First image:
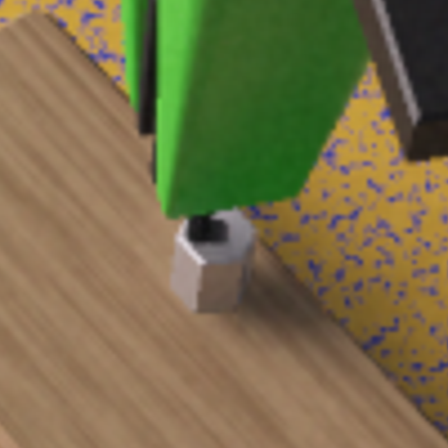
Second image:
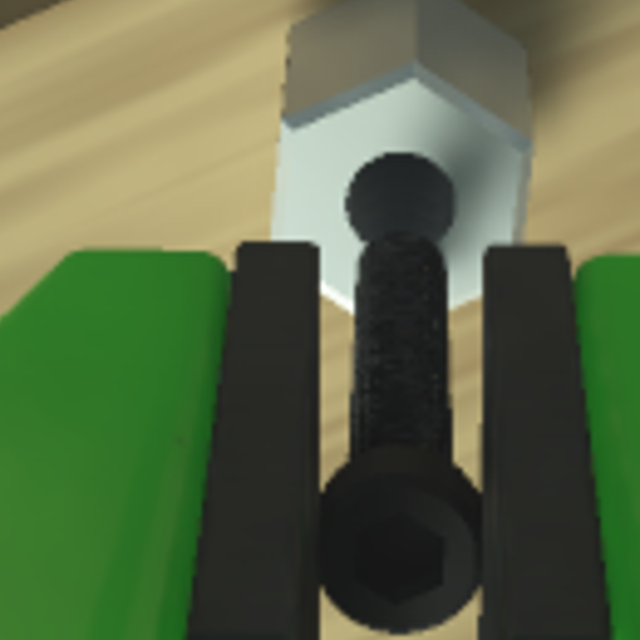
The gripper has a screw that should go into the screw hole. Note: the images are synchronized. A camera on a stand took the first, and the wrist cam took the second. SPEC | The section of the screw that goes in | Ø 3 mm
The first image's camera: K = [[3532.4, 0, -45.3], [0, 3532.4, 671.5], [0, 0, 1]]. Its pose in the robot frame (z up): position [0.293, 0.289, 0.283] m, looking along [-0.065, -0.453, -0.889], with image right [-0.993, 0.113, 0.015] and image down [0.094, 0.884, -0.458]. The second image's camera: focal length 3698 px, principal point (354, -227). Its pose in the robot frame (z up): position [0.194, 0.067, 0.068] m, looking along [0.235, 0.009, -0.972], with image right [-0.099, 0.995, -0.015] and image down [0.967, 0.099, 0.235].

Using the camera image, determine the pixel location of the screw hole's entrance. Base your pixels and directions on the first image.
(217, 231)
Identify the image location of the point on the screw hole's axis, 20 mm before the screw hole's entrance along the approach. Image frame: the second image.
(398, 467)
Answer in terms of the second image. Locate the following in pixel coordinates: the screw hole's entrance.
(400, 204)
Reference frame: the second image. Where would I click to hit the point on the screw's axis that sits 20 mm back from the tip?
(399, 547)
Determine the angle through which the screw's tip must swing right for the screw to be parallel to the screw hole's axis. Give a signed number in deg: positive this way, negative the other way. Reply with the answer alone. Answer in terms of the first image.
0
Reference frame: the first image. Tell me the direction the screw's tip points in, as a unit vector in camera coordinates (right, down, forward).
[-0.01, 0.46, 0.89]
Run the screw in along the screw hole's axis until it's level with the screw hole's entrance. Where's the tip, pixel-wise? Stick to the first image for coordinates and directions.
(197, 235)
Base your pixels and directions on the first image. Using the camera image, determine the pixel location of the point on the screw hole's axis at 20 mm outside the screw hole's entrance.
(232, 124)
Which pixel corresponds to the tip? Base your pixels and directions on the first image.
(198, 234)
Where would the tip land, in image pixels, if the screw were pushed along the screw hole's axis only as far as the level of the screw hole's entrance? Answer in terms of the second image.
(401, 270)
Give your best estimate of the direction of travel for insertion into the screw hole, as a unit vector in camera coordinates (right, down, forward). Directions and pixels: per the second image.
[0.02, -0.23, 0.97]
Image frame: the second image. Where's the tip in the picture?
(401, 272)
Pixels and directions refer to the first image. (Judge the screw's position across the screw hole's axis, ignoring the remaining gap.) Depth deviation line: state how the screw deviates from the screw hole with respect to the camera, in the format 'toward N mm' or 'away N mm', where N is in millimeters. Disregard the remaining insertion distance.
toward 1 mm
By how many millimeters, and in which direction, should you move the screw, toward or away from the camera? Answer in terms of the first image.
1 mm away from the camera
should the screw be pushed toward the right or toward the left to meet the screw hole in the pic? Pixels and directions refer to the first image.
toward the right
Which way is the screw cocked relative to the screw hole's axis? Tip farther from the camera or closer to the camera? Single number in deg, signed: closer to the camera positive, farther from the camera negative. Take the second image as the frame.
0
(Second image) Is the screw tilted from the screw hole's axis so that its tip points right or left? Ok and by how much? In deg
0 deg
